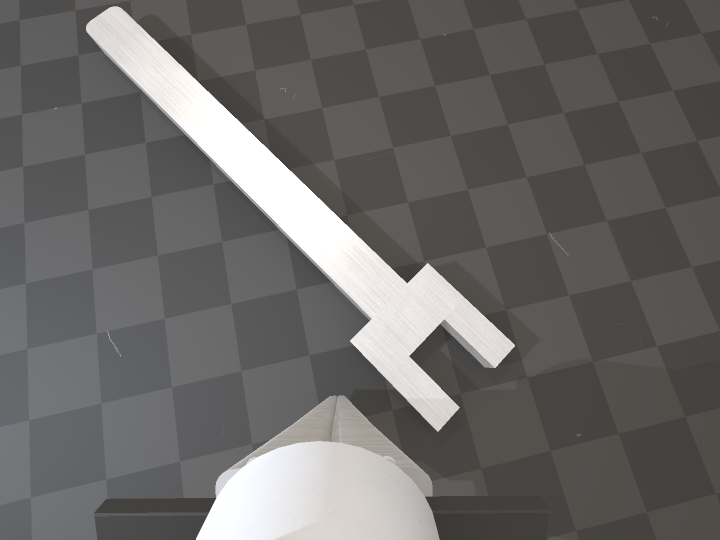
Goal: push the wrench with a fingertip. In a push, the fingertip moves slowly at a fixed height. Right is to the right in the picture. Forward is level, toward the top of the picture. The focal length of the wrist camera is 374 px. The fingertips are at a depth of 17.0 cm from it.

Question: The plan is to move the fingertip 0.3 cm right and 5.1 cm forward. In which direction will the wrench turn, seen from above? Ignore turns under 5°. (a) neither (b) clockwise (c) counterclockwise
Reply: a

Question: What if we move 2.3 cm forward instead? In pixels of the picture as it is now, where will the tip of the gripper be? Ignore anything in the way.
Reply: (338, 351)

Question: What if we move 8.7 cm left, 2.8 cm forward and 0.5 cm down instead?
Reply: (158, 341)

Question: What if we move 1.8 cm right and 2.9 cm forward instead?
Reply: (377, 338)

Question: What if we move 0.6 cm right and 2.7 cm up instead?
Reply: (349, 412)

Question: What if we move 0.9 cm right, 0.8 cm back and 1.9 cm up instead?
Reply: (358, 431)

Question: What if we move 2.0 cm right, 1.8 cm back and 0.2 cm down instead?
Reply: (381, 446)
